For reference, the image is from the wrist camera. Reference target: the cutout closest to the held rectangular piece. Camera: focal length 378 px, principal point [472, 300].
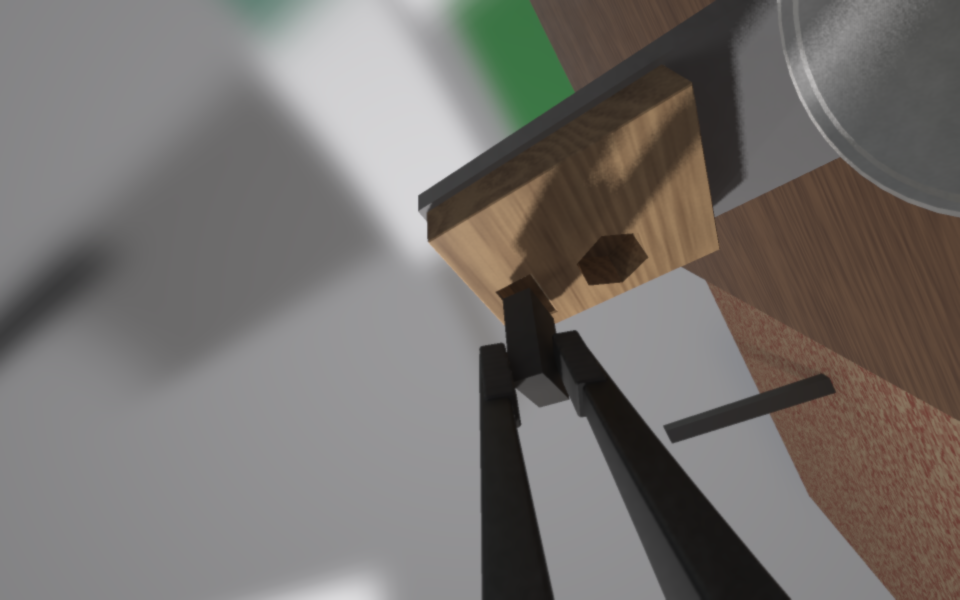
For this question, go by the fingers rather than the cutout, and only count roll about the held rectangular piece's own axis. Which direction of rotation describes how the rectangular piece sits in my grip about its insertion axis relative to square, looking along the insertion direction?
Counterclockwise
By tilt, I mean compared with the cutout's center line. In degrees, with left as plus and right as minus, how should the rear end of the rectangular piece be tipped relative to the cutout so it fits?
-6°
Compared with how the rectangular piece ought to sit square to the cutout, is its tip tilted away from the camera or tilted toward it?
Toward it
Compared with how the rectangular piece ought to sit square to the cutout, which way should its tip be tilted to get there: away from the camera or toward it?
Away from the camera
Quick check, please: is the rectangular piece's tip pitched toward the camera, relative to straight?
Yes
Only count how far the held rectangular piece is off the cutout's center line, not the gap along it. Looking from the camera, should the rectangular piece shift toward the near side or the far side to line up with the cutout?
Far side
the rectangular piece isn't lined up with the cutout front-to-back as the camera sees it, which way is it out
forward, toward the camera
